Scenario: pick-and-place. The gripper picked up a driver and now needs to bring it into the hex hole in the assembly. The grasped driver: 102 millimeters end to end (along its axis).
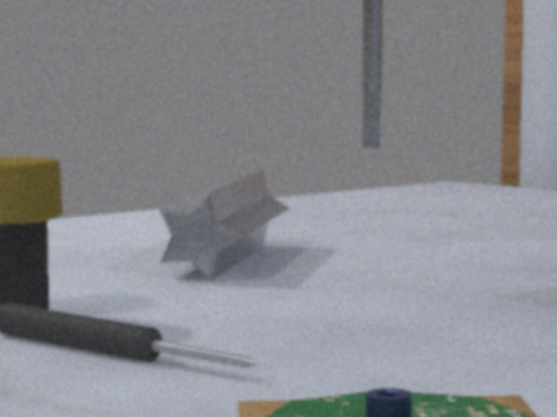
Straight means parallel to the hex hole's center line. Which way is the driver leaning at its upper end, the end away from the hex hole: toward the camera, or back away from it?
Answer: Toward the camera

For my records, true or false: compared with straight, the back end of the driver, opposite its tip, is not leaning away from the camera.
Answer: True

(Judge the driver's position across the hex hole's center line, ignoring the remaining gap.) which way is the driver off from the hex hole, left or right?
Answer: left

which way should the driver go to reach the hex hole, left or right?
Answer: right

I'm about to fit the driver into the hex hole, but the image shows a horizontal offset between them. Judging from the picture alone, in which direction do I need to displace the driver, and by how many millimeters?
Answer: Right, 3 mm.

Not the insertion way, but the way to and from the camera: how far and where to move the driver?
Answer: 10 mm closer to the camera

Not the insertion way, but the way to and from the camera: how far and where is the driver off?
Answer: 10 mm too far from the camera

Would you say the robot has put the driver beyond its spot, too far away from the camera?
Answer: Yes
